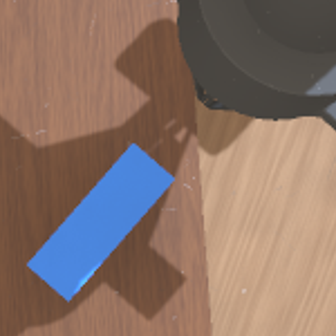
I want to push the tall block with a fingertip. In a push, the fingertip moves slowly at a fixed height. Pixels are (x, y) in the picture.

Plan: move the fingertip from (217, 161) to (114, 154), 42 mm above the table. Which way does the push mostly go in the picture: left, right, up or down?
left

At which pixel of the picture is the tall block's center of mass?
(97, 225)

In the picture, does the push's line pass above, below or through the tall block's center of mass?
Above it

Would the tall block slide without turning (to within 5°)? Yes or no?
No
